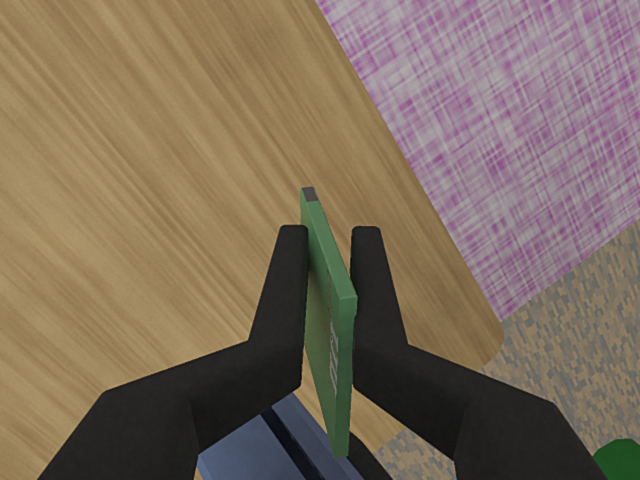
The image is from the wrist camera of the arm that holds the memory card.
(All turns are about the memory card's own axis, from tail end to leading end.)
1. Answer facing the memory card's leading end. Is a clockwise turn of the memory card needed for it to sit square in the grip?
No
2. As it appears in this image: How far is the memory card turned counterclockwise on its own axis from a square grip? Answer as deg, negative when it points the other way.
14
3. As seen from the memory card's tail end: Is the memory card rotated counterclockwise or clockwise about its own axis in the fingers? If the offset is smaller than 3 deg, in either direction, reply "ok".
Counterclockwise
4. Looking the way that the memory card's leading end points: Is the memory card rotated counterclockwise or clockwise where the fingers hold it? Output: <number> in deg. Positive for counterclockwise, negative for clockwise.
14
